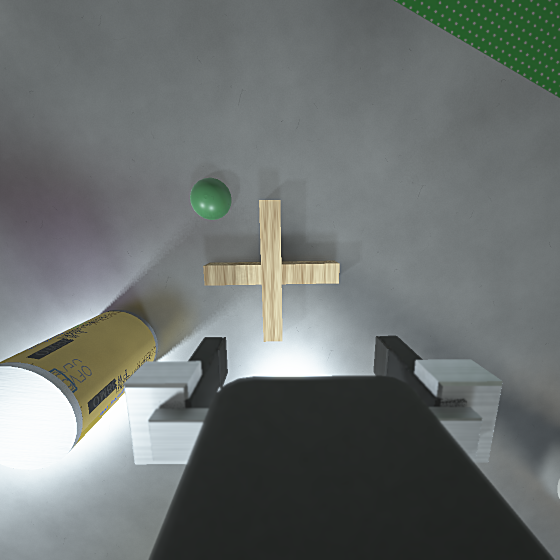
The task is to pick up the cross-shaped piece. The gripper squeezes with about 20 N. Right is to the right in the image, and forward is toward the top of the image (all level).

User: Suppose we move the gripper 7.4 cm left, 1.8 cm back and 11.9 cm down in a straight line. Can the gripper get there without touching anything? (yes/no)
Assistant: no
